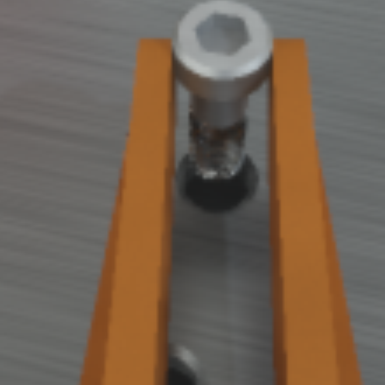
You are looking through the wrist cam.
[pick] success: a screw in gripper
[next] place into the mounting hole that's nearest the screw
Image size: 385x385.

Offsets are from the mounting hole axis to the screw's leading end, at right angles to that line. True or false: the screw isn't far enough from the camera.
False
